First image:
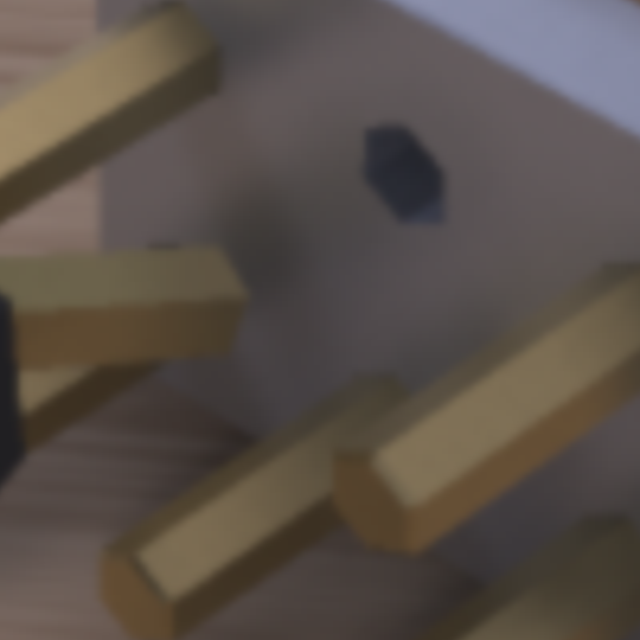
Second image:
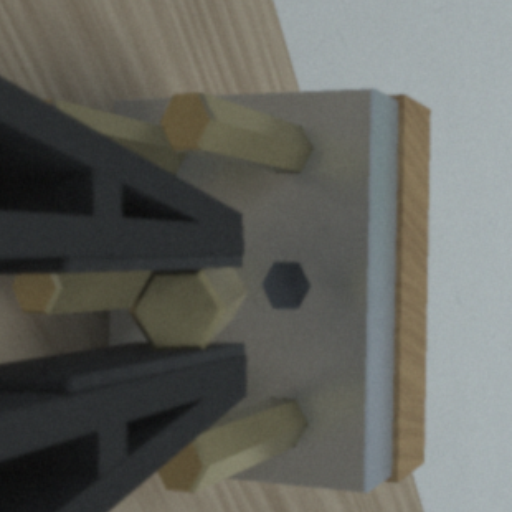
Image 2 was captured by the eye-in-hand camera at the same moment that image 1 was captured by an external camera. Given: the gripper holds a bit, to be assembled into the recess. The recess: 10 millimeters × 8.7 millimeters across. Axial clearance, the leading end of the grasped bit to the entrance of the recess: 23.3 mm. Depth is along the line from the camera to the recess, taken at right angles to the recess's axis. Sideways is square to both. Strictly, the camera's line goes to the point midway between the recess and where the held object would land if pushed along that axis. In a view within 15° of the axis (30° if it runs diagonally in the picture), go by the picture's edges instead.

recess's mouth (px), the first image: [403, 174]
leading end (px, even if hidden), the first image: [204, 302]
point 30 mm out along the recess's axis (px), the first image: [140, 345]
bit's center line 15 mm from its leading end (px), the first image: [81, 310]
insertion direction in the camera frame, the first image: [0.74, -0.45, 0.50]
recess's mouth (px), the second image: [285, 285]
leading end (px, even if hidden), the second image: [215, 292]
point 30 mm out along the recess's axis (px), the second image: [186, 291]
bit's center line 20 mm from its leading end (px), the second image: [201, 299]
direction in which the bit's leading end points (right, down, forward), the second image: [-0.21, 0.01, 0.98]
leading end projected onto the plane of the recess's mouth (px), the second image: [288, 287]
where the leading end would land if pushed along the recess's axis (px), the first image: [407, 171]
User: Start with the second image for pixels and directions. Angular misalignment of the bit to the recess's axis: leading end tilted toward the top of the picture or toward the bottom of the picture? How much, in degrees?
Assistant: 2 degrees up
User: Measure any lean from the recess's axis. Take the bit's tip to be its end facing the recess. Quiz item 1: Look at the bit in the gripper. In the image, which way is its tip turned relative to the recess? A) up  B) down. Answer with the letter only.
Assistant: A
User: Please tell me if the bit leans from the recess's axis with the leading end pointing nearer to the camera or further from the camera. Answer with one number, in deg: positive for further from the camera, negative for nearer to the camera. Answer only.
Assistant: 28
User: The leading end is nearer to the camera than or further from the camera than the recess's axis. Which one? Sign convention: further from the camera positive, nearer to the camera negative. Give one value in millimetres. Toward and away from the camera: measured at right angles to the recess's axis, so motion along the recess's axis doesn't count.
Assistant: 0
